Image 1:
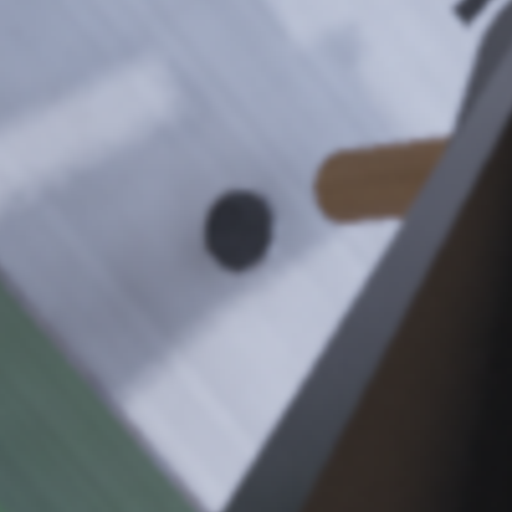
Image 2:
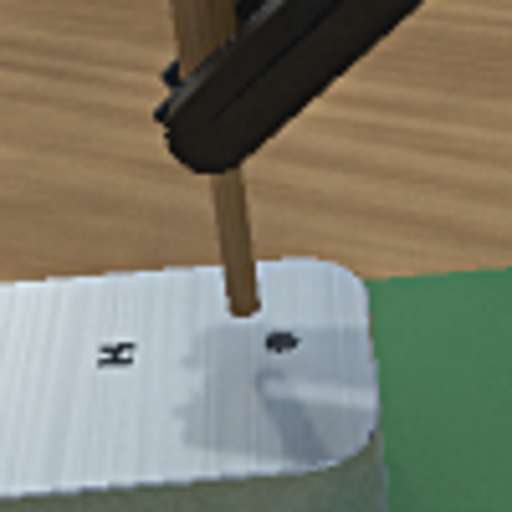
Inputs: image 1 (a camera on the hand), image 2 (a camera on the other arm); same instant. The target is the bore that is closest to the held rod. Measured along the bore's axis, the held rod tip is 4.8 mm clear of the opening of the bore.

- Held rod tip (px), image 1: (344, 187)
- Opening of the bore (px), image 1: (241, 229)
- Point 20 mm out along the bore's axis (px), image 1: (406, 203)
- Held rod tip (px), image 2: (244, 308)
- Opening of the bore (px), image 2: (281, 340)
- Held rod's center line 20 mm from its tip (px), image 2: (227, 184)
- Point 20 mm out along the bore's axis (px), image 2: (269, 221)
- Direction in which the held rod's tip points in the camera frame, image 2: [0.09, 0.91, 0.40]
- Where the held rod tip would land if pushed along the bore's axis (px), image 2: (247, 336)
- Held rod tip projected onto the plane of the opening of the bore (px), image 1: (306, 193)
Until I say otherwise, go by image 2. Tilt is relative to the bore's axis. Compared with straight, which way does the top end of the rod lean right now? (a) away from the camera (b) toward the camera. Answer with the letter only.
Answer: a
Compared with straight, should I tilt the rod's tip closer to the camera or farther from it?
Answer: Farther from the camera.
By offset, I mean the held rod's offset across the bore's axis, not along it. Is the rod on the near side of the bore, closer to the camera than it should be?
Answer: No
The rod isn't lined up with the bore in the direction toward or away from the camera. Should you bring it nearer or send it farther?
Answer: Nearer
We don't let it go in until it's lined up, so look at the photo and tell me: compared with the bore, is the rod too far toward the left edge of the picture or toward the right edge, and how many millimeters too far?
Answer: Toward the left edge, 4.7 mm
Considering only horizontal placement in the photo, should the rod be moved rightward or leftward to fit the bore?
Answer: It should be moved rightward.
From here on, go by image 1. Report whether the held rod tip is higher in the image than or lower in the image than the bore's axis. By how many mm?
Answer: 1.5 mm higher
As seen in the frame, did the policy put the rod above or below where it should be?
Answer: Above
